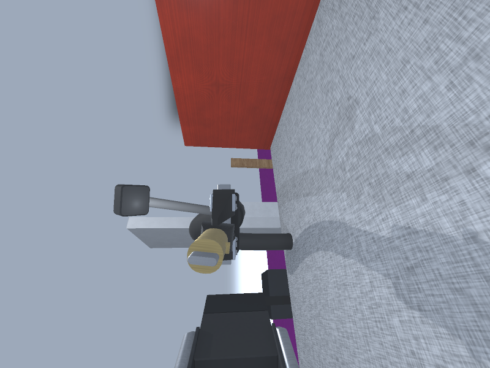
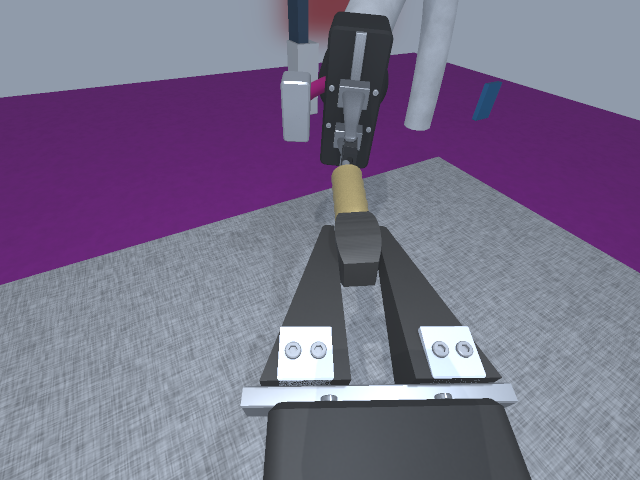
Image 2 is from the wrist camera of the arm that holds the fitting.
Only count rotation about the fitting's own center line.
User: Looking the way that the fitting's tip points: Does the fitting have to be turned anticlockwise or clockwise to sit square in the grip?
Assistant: Clockwise
